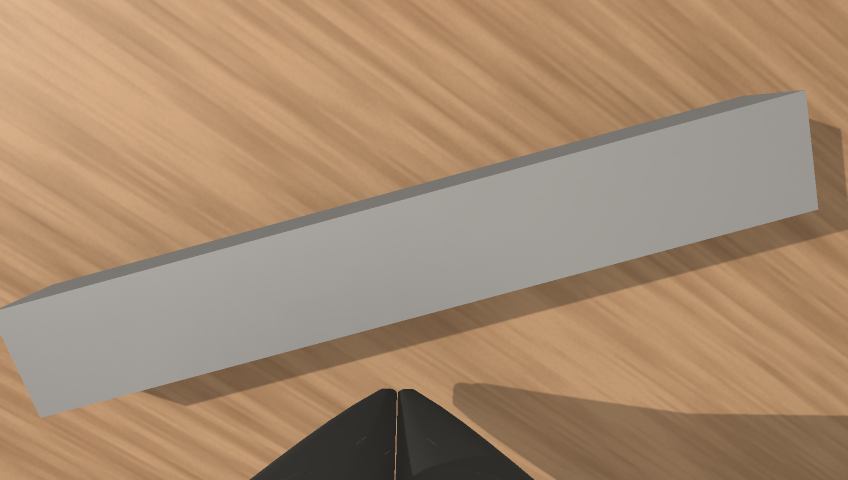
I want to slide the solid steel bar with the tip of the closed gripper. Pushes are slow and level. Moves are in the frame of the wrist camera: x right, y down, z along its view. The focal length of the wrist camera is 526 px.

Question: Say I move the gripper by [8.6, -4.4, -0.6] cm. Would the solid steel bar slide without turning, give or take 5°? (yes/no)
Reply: yes

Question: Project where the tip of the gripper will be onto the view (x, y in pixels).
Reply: [807, 199]
